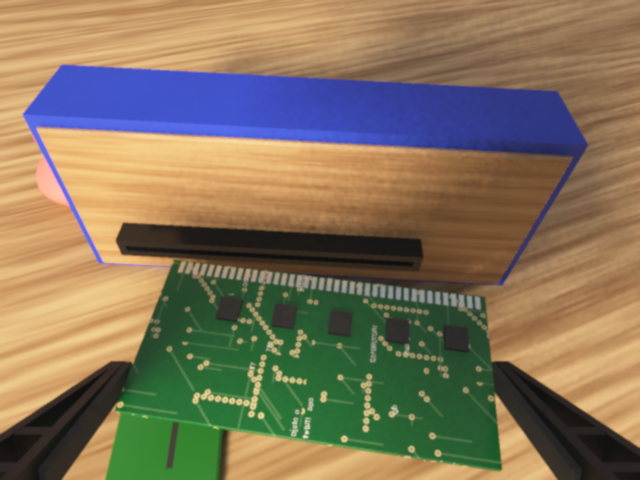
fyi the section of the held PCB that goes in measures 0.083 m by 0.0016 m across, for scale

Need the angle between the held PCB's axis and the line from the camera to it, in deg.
59

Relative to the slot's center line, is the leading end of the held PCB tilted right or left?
Right

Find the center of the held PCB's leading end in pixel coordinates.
[324, 278]

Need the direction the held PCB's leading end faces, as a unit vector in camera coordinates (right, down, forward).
[0.14, -0.79, 0.60]

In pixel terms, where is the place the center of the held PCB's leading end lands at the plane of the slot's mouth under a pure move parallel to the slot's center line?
[325, 247]

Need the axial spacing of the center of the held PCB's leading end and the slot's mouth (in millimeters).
11

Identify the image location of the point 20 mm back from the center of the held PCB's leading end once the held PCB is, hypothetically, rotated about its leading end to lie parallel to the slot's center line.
[322, 347]

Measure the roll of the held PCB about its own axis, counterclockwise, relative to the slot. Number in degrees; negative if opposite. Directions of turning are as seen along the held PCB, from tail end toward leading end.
2

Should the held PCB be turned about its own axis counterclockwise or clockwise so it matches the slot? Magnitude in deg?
2 deg clockwise

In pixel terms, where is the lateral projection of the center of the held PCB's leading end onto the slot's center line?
[265, 286]

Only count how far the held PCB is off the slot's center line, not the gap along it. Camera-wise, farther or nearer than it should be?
Nearer

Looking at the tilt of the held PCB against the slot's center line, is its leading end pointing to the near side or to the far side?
Near side

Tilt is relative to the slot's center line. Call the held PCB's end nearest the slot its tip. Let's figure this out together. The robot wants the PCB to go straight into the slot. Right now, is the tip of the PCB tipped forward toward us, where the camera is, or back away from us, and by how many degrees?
Forward toward us, 4 degrees.

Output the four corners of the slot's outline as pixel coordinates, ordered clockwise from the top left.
[129, 246], [409, 261], [407, 266], [131, 251]

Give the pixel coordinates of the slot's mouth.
[269, 256]

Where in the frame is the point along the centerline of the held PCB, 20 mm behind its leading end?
[314, 349]
